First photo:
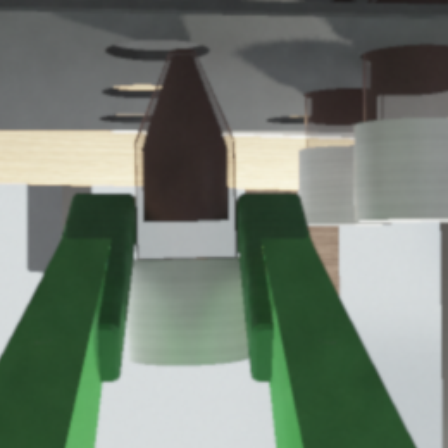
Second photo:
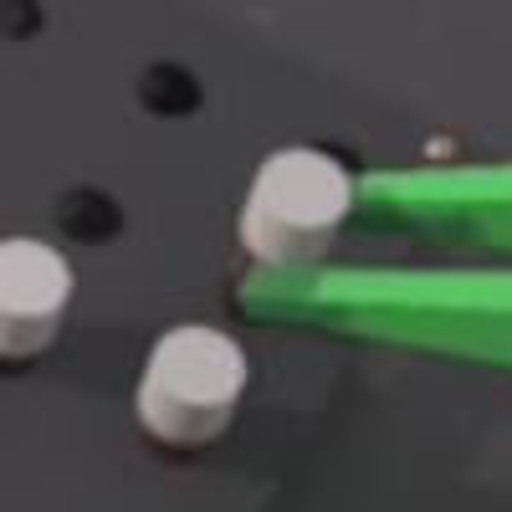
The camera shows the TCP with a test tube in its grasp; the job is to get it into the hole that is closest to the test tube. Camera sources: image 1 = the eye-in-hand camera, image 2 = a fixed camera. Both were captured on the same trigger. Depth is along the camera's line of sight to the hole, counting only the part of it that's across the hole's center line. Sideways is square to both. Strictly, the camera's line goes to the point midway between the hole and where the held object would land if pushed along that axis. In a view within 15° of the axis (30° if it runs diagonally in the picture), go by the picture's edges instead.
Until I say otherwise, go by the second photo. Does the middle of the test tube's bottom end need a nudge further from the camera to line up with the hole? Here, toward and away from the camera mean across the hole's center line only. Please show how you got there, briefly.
The second photo: leading end at (254, 312), hole at (255, 297)
The first photo: leading end at (182, 50), hole at (157, 51)
Let g be the gap along the axis, d the offset away from the second photo's camera, and s the offset to the right in the second photo
s ≈ 1.0 mm
In the second photo it looks -2.7 mm out along the axis: 0.59 g + 0.81 d = -2.7
In the first photo it looks -0.1 mm out along the axis: 0.98 g + 0.01 d - 0.2 s = -0.1
Solving: g = 0.1 mm, d = -3.4 mm
=> Yes

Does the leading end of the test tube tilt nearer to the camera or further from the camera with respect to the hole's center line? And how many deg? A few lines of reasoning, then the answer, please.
Leading end at (254, 312)
30 mm back along its center line: (289, 225)
If it were straight, that would be at (289, 222)
The difference has a component of 2.1 px nearer to the camera
At about 4.38 px/mm, that's 2.1 / 4.38 = 0.5 mm
Its rear end leans asin(0.5 / 30) = 1° that way, so its leading end points further from the camera
=> 1° further

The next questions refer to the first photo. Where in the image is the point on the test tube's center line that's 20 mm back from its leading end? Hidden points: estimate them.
(185, 197)

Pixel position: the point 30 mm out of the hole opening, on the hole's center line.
(159, 270)

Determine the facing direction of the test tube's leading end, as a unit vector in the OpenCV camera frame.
[-0.02, -1.00, 0.02]

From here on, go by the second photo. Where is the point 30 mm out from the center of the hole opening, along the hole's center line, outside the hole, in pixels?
(290, 207)

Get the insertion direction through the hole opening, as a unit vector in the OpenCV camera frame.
[-0.04, 0.47, 0.88]

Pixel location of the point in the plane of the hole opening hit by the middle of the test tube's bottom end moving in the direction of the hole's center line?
(254, 312)

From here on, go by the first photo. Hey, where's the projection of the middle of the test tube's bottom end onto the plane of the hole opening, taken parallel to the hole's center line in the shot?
(182, 49)
